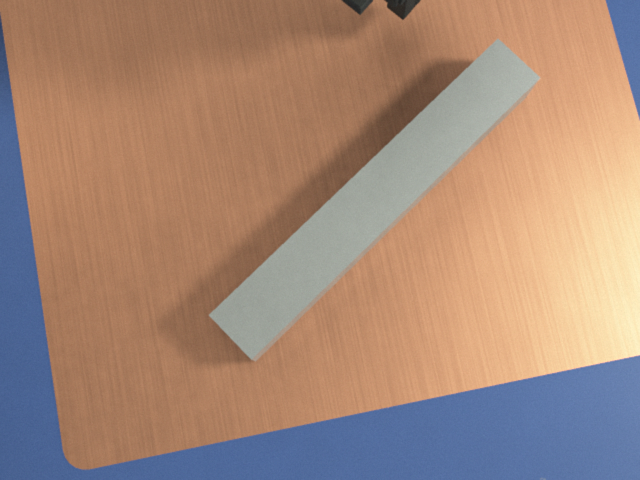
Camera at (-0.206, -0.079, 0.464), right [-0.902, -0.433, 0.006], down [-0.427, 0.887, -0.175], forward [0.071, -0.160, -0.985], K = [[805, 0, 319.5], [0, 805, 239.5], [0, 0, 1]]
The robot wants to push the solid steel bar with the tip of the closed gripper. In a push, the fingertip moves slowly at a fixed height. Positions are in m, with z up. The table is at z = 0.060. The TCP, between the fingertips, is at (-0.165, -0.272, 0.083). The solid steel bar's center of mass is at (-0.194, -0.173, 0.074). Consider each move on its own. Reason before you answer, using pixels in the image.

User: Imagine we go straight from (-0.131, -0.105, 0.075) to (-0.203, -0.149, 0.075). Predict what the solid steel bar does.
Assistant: Center of mass: (377, 199)
Path: (200, 268) to (371, 249)
Looking along the push, its line passes 0.025 m right of the center of mass.
Pushing on the right turns it counterclockwise.
Answer: It slides, and turns counterclockwise by about 20° (seen from above).

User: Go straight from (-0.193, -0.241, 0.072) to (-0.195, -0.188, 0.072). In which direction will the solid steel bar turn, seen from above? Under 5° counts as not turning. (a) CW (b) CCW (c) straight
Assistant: Center of mass: (377, 199)
Path: (429, 83) to (390, 174)
Looking along the push, its line passes 0.001 m left of the center of mass.
The fingertip meets that side 68° from head-on, so it slides along it, and the force ends up left of the center of mass.
That turns it clockwise.
Answer: a

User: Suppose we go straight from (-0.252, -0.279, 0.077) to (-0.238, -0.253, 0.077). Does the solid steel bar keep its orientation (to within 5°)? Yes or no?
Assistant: Center of mass: (377, 199)
Path: (568, 63) to (521, 96)
The line of the push goes through the center of mass.
That leaves almost no lever to turn it.
Answer: Yes

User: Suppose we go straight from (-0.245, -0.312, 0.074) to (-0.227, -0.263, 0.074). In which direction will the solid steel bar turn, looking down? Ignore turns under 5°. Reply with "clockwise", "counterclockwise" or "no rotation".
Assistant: Center of mass: (377, 199)
Path: (577, 7) to (508, 73)
Looking along the push, its line passes 0.001 m left of the center of mass.
That leaves almost no lever to turn it.
Answer: no rotation
